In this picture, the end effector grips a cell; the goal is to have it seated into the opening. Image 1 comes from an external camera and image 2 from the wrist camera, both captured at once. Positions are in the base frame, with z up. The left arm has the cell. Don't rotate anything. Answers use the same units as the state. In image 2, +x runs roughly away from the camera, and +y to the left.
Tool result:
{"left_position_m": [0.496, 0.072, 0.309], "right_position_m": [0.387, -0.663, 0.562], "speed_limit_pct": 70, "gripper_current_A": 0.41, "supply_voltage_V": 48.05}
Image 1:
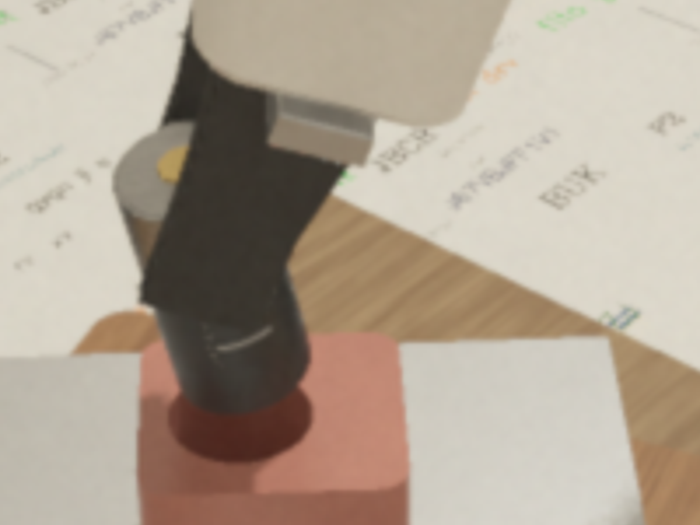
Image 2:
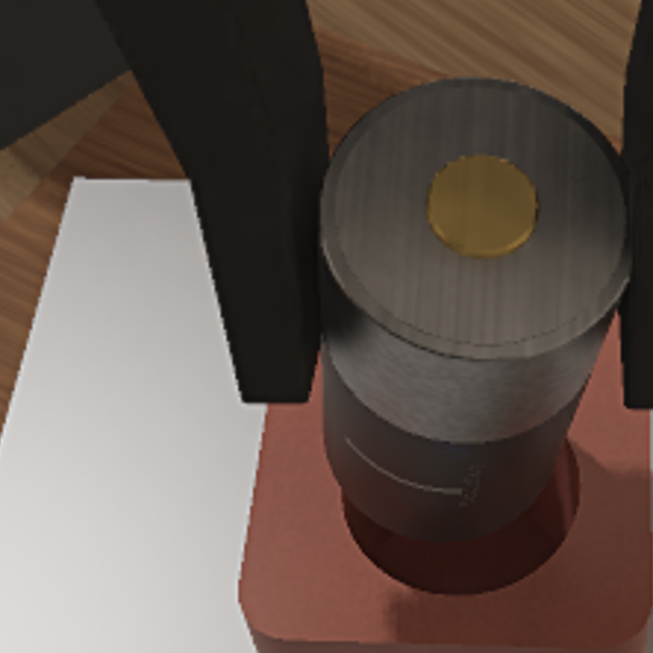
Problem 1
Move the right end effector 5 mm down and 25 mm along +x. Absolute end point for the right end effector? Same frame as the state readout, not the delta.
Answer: [0.412, -0.663, 0.557]
